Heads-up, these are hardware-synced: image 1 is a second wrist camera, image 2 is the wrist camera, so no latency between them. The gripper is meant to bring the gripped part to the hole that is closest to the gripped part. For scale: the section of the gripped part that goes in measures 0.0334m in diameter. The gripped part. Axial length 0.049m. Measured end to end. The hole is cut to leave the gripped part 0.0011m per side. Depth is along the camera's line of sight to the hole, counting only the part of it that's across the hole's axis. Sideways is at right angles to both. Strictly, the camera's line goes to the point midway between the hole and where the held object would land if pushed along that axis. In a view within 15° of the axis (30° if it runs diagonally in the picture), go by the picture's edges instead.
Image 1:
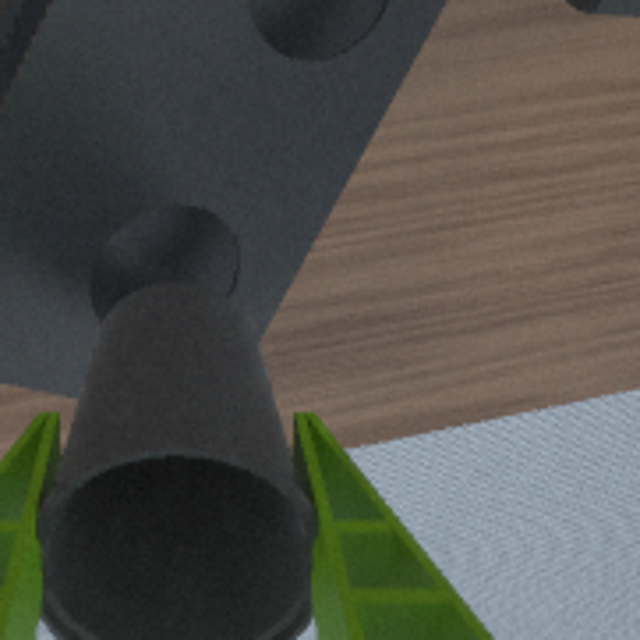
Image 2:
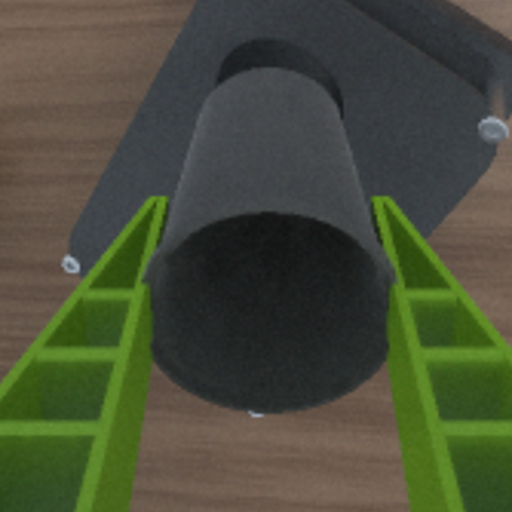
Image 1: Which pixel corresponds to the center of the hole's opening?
(167, 277)
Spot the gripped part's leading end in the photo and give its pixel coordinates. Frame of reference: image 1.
(176, 355)
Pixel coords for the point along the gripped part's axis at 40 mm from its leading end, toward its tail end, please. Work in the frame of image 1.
(176, 520)
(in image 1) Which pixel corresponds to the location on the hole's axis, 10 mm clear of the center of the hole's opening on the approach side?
(182, 302)
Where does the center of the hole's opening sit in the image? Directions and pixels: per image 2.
(277, 100)
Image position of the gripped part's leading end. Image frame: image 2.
(269, 131)
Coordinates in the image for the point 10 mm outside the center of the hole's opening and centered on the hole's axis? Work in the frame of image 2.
(264, 121)
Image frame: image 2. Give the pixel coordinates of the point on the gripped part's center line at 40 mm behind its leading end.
(269, 271)
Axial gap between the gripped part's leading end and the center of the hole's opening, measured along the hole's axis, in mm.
20 mm
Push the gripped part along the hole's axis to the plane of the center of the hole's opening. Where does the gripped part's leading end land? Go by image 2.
(295, 88)
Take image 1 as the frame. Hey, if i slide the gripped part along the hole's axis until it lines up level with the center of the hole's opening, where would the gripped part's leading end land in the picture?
(147, 299)
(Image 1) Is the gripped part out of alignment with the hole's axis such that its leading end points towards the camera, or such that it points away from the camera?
away
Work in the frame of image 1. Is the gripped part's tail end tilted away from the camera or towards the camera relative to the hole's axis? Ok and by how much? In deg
towards, 10 degrees
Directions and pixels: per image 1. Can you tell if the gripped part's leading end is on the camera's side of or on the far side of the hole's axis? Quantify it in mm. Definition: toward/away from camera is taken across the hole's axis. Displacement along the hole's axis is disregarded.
far side, 2 mm
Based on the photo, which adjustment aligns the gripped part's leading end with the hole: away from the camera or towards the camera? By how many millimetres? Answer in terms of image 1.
towards, 2 mm
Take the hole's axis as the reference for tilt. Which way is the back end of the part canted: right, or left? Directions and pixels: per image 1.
It's canted left.
